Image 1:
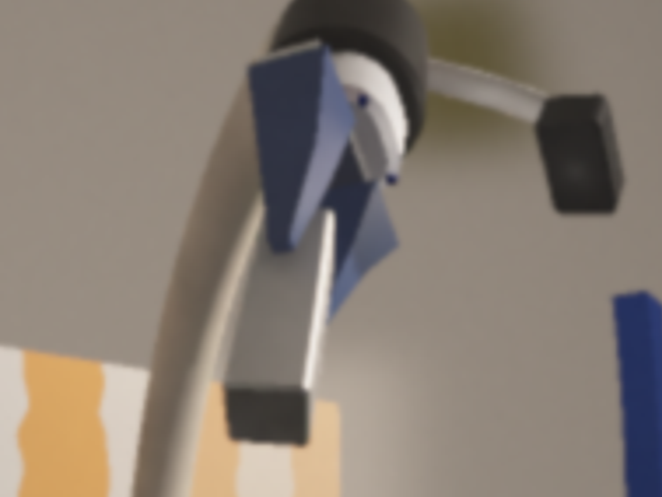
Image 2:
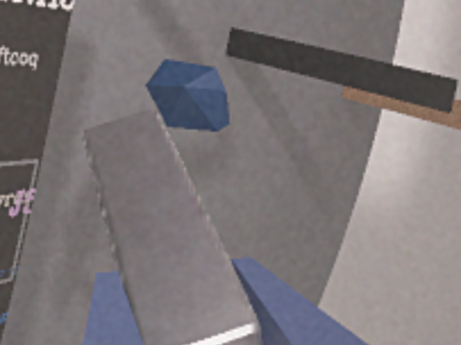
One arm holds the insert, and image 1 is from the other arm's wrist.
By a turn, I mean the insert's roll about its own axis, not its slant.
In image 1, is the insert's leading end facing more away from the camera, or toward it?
toward

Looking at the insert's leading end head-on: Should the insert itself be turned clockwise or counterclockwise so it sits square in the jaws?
counterclockwise

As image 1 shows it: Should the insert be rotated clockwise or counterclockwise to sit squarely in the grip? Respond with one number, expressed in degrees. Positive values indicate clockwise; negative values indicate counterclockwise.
-17
